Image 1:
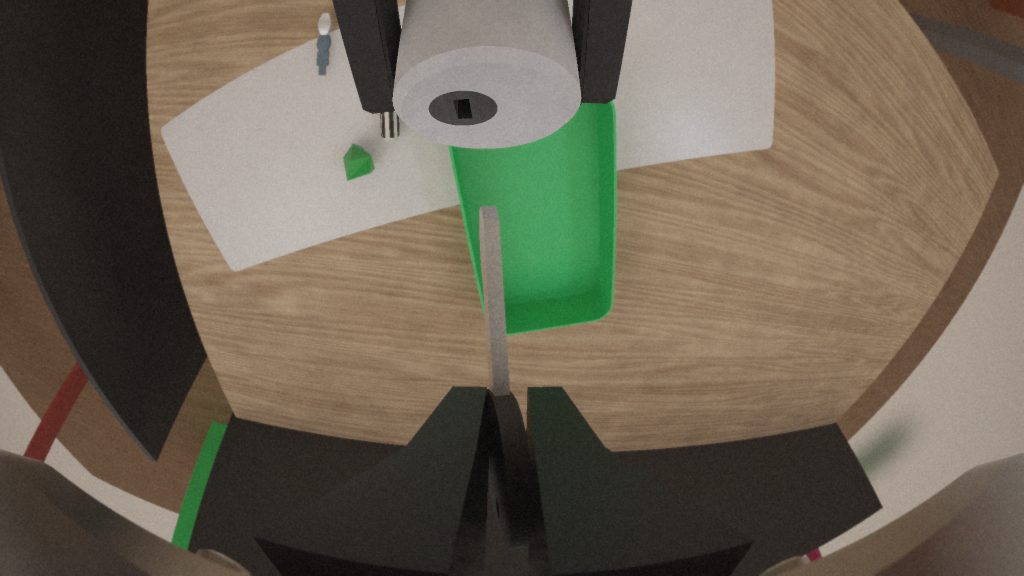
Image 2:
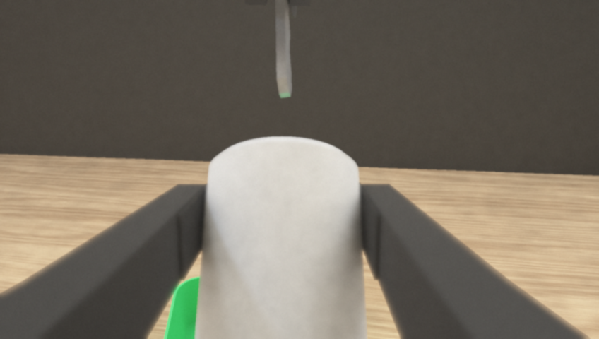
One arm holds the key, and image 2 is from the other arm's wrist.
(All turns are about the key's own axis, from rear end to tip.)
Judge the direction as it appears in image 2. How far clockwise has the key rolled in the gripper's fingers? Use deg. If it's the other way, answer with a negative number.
-11

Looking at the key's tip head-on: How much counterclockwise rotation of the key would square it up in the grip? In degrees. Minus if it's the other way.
-11

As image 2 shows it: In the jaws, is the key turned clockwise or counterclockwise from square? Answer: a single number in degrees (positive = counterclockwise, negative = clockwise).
+11

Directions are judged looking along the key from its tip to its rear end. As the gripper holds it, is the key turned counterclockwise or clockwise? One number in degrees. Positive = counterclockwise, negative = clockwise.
+11
